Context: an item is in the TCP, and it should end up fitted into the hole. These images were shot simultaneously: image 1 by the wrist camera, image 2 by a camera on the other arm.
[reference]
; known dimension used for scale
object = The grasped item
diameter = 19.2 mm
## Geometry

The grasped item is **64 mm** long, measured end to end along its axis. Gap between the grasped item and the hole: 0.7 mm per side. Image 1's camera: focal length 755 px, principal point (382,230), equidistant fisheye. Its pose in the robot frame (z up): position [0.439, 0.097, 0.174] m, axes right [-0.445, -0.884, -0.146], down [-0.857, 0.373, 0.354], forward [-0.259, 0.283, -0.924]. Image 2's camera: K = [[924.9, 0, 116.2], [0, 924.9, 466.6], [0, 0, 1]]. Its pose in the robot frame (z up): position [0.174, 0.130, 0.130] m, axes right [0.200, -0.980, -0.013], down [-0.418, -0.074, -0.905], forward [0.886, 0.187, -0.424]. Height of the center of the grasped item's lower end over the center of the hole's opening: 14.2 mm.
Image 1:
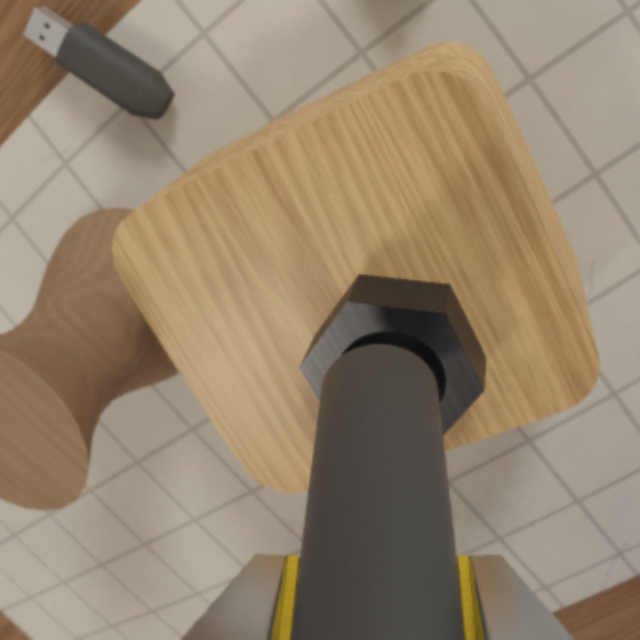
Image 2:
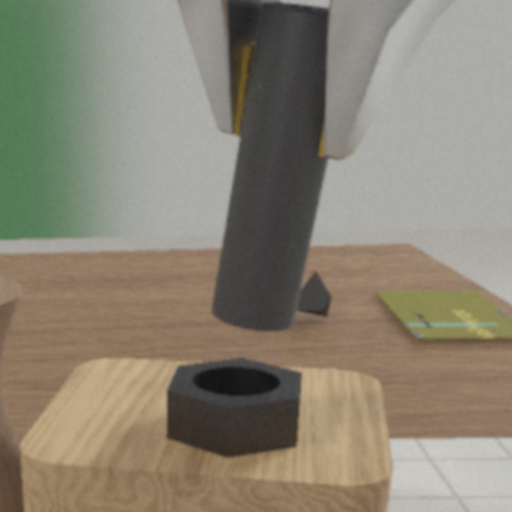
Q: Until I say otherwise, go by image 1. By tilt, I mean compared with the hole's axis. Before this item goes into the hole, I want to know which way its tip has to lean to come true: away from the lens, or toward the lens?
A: Toward the lens

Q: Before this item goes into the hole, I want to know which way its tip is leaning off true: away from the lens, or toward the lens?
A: Away from the lens

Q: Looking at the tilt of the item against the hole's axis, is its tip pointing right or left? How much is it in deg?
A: 8° left

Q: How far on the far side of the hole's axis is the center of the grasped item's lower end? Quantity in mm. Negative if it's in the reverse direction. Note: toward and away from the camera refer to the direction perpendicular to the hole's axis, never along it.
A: -6

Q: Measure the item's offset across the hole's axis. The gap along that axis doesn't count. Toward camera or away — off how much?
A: 6 mm toward the camera.
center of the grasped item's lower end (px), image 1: (379,395)
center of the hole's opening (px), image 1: (390,379)
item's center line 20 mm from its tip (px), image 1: (378,471)
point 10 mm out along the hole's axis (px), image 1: (383,410)
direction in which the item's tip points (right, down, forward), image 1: [0.00, -0.35, 0.94]
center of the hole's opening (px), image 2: (236,380)
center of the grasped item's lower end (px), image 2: (252,315)
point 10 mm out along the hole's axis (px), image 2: (237,339)
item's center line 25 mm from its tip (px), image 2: (272,207)
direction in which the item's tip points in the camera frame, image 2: [-0.10, 0.86, 0.50]
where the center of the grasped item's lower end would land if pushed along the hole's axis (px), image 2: (249,374)
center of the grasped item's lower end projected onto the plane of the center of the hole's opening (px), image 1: (391,352)
